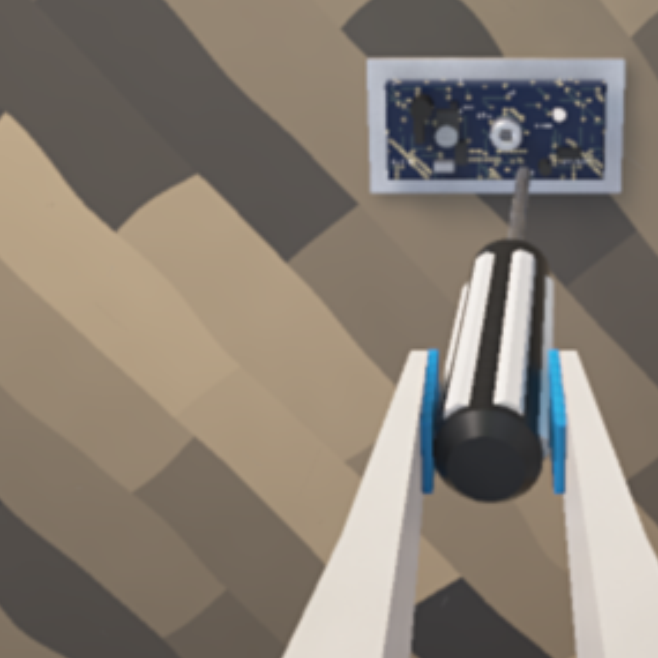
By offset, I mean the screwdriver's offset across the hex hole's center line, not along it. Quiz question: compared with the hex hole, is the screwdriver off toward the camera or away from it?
Away from it

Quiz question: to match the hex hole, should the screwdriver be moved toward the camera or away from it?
Toward it

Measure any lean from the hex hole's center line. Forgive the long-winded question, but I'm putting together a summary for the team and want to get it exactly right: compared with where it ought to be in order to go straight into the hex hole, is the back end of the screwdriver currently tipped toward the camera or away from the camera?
Away

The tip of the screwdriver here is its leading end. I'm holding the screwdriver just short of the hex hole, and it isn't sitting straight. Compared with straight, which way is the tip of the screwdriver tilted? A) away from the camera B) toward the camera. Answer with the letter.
B

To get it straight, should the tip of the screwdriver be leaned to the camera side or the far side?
Lean it 3.0° to the far side.

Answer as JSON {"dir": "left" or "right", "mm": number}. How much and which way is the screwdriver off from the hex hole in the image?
{"dir": "right", "mm": 4.8}

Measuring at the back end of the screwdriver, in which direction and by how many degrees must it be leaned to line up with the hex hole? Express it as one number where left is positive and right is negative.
-5.1°

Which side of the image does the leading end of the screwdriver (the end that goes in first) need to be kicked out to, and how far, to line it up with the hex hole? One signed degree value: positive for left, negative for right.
5.1°

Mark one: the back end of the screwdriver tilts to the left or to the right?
left
